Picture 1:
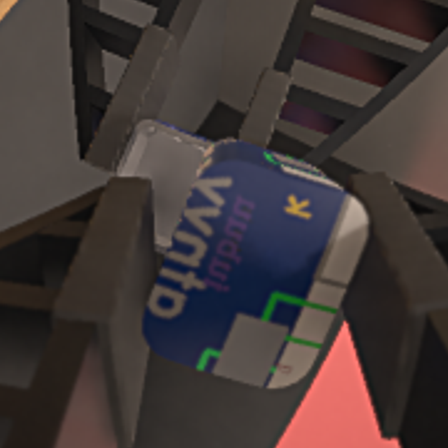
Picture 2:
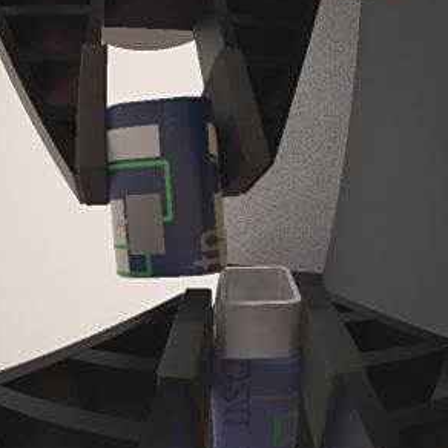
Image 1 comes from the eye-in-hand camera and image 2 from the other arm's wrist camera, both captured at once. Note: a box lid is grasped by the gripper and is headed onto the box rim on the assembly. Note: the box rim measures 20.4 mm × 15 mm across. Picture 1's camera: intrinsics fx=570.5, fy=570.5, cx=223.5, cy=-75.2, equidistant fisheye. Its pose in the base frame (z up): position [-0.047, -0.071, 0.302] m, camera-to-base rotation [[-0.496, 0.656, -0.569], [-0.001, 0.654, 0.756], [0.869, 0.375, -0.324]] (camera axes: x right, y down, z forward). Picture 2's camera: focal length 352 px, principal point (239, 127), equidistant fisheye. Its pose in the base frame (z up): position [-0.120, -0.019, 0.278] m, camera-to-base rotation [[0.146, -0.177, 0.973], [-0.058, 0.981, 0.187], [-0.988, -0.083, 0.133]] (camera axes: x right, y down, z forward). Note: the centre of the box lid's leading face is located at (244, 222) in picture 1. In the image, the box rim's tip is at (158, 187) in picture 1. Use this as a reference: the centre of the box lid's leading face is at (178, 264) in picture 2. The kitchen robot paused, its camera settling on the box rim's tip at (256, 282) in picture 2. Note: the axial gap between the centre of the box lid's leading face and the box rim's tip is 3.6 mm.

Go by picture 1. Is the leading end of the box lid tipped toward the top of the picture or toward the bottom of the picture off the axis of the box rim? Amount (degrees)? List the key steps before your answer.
Leading end at (244, 222)
20 mm back along its center line: (250, 257)
If it were straight, that would be at (243, 233)
The difference has a component of 24.8 px toward the bottom of the picture
At about 7.75 px/mm, that's 24.8 / 7.75 = 3.2 mm
Its tail end leans asin(3.2 / 20) = 9° that way, so its leading end points toward the top of the picture
Final answer: 9° up
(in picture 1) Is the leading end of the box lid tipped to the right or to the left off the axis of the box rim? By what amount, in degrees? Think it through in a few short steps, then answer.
Leading end at (244, 222)
20 mm back along its center line: (250, 257)
If it were straight, that would be at (243, 233)
The difference has a component of 6.7 px to the right
At about 8.22 px/mm, that's 6.7 / 8.22 = 0.8 mm
Its tail end leans asin(0.8 / 20) = 2° that way, so its leading end points to the left
Final answer: 2° left
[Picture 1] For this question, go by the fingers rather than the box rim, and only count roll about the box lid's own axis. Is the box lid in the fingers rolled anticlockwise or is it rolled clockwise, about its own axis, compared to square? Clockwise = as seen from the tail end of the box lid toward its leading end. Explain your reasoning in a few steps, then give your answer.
Across its leading end, its midline runs from (185, 202) to (302, 240)
Square in the fingers, that would run from (181, 222) to (306, 220)
So it's rolled about 20° clockwise
Final answer: Clockwise
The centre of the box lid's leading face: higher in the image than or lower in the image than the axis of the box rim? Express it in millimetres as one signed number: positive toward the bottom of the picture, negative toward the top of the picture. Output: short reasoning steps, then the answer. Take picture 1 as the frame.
Leading end at (244, 222), box rim at (158, 187)
Gap along the axis ≈ 3.6 mm
Pushed straight on, it lands at (244, 221)
Its miss has a component of 32.7 px toward the bottom of the picture
Scale that way ≈ 5.9 px/mm
Offset = 32.7 / 5.9 = 5.5 mm
Final answer: 5.5
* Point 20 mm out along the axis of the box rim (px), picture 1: (135, 187)
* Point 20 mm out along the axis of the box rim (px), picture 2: (256, 182)
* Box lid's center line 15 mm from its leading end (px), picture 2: (171, 189)
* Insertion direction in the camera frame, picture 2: [0.00, 1.00, -0.07]
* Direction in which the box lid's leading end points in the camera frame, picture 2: [0.10, 0.98, -0.20]
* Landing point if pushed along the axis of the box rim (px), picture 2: (178, 281)
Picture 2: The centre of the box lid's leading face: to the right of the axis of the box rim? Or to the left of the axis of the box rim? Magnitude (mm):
15.2 mm left
